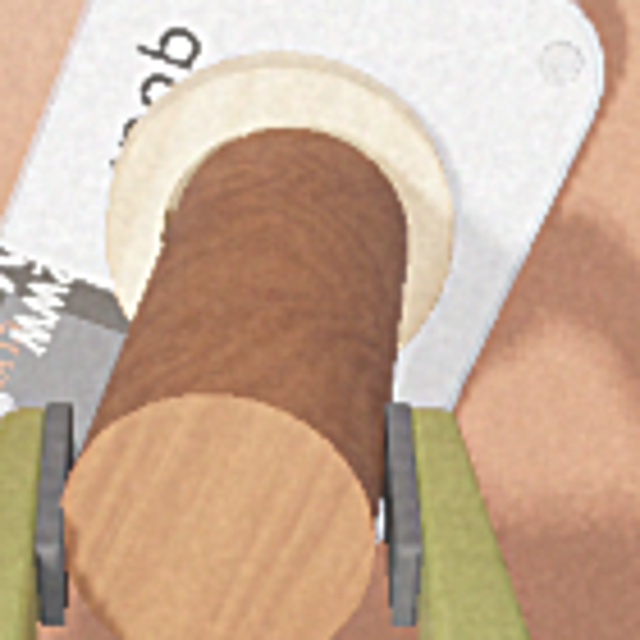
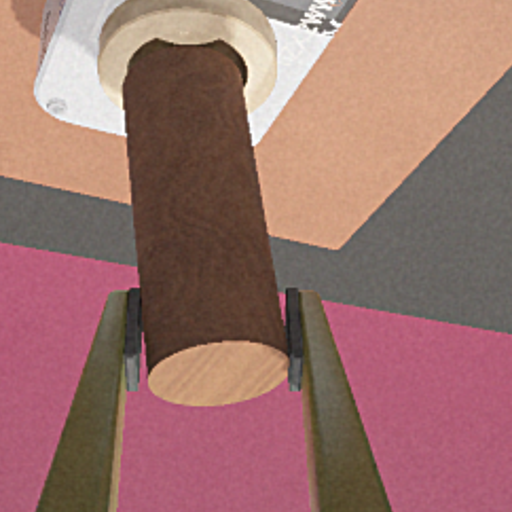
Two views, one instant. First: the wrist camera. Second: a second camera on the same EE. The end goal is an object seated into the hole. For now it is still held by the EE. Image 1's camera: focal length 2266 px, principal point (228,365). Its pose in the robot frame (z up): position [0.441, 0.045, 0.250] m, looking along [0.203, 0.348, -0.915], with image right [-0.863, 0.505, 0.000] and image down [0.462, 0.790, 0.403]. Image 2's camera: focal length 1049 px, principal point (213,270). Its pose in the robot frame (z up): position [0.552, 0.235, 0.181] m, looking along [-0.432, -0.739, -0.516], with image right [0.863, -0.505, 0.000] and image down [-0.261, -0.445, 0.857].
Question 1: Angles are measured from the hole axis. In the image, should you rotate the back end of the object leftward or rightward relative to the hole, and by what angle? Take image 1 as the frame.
Rightward, 7°
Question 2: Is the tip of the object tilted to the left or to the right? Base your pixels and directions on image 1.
The tip is tilted to the right.
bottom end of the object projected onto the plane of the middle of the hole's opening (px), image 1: (290,231)
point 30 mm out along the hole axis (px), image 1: (287,368)
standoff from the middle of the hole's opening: 2 mm
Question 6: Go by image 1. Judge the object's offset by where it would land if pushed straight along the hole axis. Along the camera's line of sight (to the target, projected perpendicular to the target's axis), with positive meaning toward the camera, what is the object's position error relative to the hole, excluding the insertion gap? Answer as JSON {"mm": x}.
{"mm": 1}
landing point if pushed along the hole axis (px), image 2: (182,78)
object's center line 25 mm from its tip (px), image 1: (263,348)
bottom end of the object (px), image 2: (182,88)
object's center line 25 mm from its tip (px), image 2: (196,200)
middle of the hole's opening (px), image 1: (279,239)
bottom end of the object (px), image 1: (290,240)
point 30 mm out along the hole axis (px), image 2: (185,211)
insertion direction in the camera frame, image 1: [0.00, -0.40, 0.92]
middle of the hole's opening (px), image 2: (187,75)
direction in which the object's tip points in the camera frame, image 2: [-0.11, -0.85, 0.52]
